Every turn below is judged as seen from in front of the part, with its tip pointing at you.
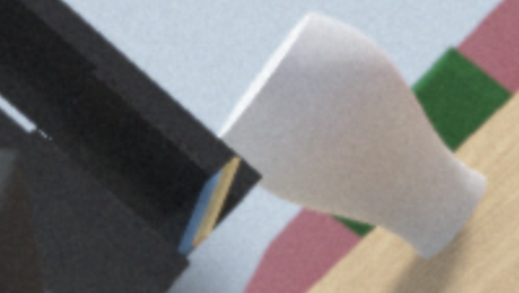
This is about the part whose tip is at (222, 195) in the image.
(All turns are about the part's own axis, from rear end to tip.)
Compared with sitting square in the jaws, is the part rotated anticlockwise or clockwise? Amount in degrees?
15.7° anticlockwise
